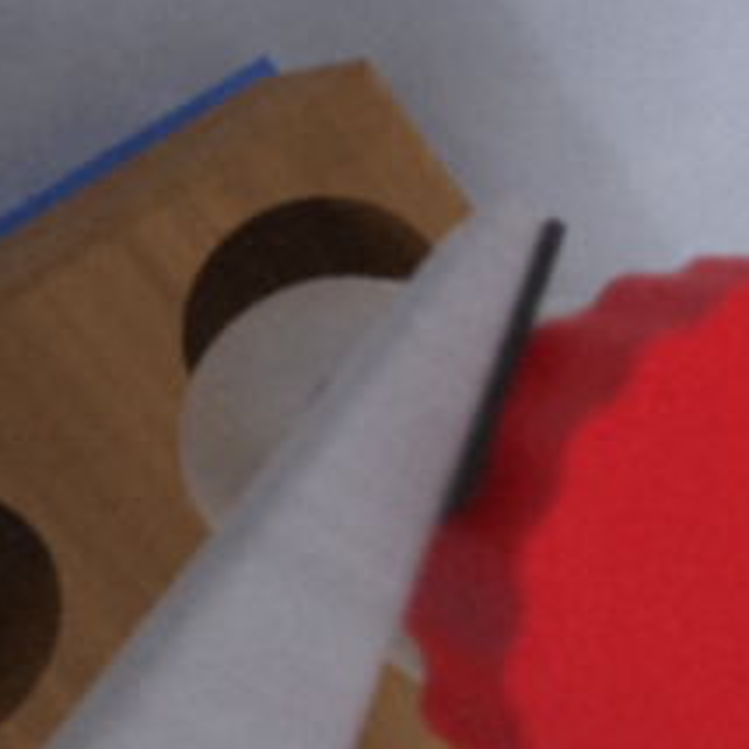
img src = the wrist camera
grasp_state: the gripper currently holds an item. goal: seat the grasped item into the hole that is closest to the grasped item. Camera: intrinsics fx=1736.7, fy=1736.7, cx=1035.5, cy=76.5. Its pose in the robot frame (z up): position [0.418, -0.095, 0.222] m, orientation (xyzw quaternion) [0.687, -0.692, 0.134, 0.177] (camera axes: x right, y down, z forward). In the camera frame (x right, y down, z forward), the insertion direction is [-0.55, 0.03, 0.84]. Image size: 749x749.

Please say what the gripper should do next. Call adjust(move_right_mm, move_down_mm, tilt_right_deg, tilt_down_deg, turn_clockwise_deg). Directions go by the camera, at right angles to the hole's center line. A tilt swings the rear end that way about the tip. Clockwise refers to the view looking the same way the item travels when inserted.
adjust(3.8, -5.1, -3, 2, 0)
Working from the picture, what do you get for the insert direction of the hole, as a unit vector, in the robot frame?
[-0.09, 0.14, -0.99]
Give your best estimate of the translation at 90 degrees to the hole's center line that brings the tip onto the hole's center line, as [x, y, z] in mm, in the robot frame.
[4.8, -3.9, -1.0]
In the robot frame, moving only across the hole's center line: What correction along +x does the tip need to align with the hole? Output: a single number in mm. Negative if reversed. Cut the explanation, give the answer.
4.8
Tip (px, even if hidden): (335, 422)
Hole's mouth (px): (323, 324)
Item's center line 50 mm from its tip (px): (586, 514)
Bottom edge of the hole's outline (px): (321, 454)
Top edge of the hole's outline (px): (325, 195)
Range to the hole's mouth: 16.7 cm
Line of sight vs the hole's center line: 12.2°
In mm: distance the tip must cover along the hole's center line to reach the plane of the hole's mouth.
Unclear from nearly end-on: roughly 11 to 28 mm. A side view would settle it.
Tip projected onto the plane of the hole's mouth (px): (276, 385)
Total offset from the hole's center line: 6.3 mm
